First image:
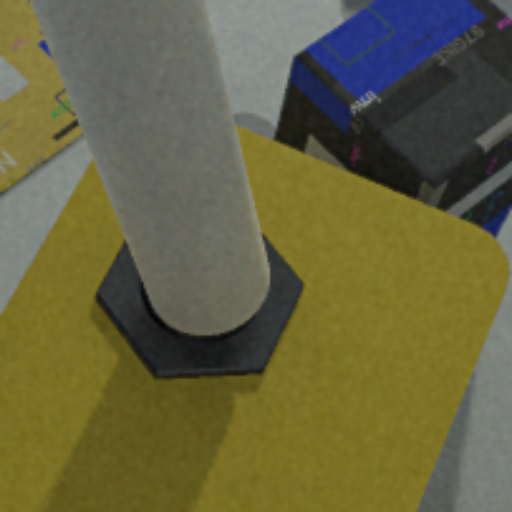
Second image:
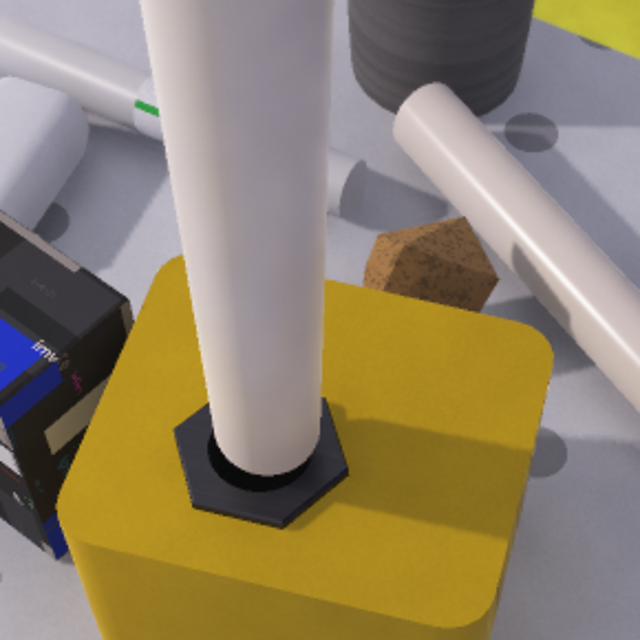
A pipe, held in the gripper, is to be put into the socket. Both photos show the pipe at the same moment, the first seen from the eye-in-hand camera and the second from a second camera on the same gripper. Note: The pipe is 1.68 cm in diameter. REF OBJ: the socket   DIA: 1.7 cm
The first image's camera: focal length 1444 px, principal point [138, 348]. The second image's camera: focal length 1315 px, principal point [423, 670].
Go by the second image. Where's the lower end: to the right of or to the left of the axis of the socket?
right
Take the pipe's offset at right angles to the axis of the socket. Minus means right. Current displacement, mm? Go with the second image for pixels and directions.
-1.4 mm
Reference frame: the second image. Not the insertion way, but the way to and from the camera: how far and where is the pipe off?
0.7 mm too far from the camera
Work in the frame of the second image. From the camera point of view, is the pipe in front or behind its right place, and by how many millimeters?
Behind, 0.7 mm
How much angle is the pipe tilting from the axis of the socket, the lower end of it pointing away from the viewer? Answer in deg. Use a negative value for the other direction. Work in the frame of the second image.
+14
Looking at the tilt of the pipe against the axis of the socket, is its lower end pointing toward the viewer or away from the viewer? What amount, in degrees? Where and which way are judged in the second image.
away, 14°
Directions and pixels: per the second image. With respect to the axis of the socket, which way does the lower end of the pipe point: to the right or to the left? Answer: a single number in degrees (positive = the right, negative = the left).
0
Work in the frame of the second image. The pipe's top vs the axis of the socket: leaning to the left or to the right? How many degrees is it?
0°
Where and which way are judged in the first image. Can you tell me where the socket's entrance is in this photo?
[200, 287]
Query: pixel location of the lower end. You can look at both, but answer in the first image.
[208, 280]
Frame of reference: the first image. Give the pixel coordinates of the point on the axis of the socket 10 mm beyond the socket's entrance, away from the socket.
[207, 252]
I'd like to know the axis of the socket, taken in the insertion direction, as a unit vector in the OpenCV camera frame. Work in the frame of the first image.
[-0.05, 0.44, 0.90]
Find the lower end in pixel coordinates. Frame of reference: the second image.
[267, 425]
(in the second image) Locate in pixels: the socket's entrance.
[260, 447]
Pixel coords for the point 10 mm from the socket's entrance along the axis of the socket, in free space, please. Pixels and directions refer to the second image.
[256, 409]
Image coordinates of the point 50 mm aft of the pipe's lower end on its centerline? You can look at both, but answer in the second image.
[256, 265]
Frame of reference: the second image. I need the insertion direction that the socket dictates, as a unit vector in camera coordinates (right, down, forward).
[-0.05, 0.44, 0.90]
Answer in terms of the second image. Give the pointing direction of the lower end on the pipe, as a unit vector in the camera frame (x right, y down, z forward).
[-0.09, 0.21, 0.97]
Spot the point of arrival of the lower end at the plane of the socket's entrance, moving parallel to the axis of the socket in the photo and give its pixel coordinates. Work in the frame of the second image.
[268, 443]
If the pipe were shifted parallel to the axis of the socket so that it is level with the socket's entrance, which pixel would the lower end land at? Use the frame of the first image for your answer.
[205, 297]
